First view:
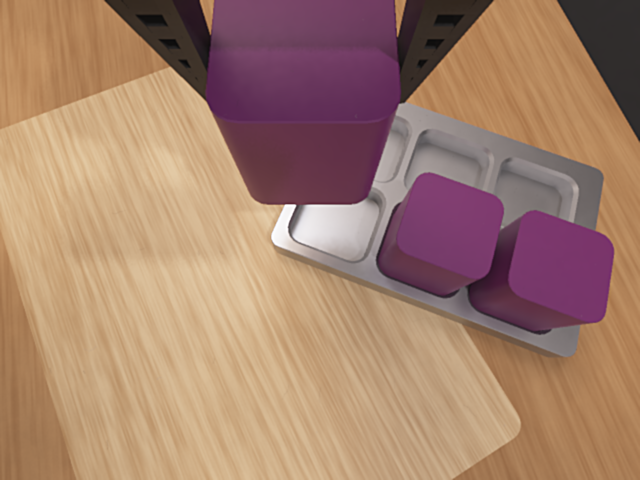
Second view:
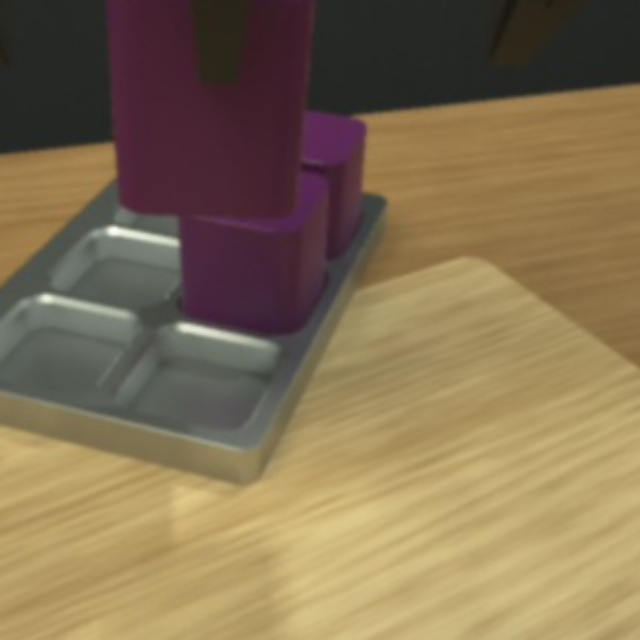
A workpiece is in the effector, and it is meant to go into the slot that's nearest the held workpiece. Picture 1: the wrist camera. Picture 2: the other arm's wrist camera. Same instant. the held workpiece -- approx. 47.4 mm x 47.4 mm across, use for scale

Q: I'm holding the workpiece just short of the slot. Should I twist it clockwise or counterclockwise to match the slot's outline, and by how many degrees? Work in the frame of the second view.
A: Clockwise, 21 degrees.
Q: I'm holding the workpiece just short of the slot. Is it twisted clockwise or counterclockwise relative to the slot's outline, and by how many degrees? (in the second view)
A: Counterclockwise, 21 degrees.
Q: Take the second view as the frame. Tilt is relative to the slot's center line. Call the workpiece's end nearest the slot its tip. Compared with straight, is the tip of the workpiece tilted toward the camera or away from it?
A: The tip is tilted 3° away from the camera.
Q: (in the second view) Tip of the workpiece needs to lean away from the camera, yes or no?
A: No
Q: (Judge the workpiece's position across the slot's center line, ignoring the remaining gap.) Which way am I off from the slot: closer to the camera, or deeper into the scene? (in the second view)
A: Closer to the camera.
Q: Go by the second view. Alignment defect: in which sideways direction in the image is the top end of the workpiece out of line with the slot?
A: Right
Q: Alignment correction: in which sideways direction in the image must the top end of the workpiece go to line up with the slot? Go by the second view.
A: Left
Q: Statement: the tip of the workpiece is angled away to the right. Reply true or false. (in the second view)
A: false
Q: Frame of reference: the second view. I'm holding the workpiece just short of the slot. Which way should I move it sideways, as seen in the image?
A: Left.
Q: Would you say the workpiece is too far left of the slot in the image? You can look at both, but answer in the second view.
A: No
